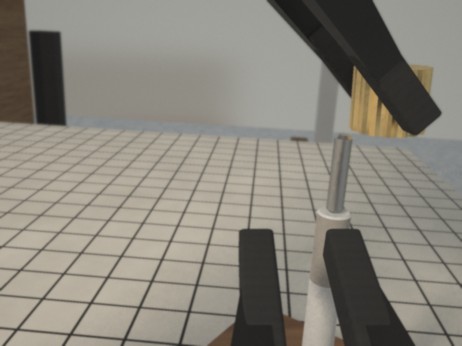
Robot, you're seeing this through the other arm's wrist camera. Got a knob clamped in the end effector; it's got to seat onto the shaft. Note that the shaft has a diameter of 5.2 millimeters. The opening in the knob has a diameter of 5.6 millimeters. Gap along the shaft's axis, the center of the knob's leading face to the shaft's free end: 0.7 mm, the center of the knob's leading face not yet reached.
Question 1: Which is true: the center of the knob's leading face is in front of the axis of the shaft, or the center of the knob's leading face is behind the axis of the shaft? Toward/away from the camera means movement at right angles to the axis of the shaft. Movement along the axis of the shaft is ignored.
behind
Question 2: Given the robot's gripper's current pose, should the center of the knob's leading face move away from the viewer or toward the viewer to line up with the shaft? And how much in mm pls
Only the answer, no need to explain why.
toward, 11 mm
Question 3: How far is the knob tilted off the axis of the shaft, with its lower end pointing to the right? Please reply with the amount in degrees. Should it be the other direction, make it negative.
3
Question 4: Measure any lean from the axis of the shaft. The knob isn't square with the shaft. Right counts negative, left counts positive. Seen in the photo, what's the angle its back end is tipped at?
3°
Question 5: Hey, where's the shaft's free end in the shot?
(343,134)
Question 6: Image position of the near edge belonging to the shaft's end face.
(343,135)
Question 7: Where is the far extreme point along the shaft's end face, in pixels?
(344,133)
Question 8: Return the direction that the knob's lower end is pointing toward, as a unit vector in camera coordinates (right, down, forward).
[0.00, 0.95, 0.31]
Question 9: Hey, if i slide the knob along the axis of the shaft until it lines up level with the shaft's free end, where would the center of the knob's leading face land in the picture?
(385,131)
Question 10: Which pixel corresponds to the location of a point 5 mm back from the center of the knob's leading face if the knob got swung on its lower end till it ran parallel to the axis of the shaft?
(388,113)
